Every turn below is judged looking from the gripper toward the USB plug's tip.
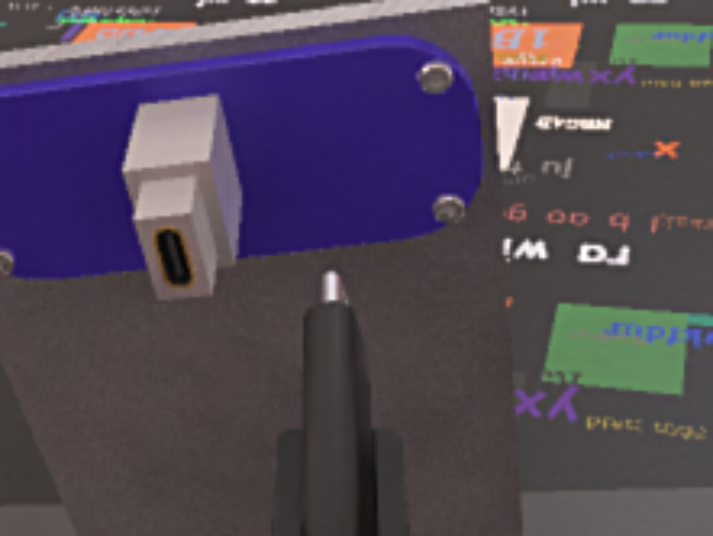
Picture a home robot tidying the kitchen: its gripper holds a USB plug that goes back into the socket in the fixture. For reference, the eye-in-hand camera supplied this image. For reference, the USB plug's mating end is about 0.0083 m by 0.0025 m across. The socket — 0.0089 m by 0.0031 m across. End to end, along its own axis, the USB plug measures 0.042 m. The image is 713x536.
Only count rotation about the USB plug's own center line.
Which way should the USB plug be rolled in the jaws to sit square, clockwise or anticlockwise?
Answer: clockwise
